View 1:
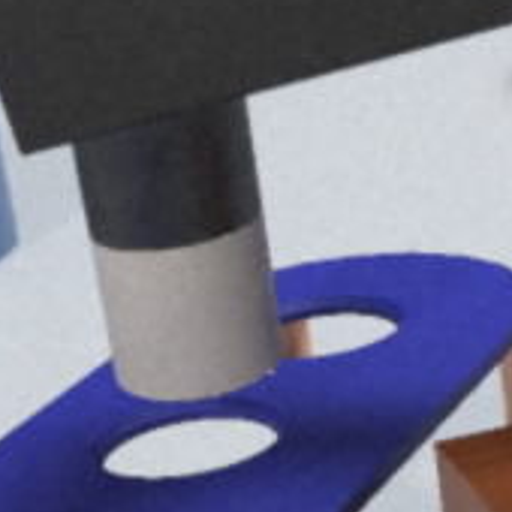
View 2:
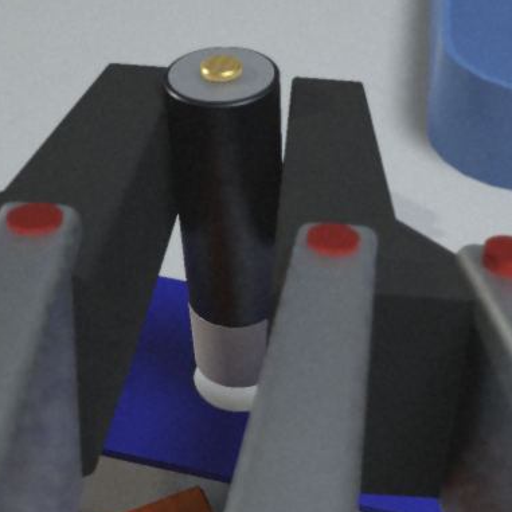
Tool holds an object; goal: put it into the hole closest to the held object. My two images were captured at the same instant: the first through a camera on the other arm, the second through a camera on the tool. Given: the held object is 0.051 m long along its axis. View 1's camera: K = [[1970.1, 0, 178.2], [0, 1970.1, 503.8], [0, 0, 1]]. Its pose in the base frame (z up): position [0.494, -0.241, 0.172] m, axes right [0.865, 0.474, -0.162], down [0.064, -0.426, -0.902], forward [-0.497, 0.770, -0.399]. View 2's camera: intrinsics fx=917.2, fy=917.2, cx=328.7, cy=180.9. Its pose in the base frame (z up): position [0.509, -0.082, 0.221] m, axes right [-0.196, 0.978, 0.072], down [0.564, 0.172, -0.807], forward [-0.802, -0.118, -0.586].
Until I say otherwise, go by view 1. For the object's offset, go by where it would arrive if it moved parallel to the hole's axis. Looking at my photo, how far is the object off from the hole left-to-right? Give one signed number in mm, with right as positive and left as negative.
+2.0 mm
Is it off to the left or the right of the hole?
right
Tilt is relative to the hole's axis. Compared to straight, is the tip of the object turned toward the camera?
No
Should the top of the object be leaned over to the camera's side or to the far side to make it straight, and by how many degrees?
To the far side, 4 degrees.
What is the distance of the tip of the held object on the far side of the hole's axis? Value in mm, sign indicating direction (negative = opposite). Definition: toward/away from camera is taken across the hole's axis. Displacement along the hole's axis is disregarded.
-0.7
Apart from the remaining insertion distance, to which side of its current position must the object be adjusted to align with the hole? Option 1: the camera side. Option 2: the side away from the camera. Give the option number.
2
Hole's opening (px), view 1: (187, 435)
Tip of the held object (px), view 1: (200, 366)
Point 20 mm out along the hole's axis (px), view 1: (148, 210)
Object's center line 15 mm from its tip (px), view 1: (171, 197)
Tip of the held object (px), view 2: (241, 353)
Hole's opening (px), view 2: (241, 370)
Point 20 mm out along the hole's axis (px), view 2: (243, 277)
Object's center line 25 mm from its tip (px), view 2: (232, 229)
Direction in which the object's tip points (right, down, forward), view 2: [-0.01, 0.80, 0.60]
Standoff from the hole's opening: 6.2 mm
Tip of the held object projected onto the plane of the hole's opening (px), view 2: (240, 380)
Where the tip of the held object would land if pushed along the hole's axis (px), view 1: (212, 434)
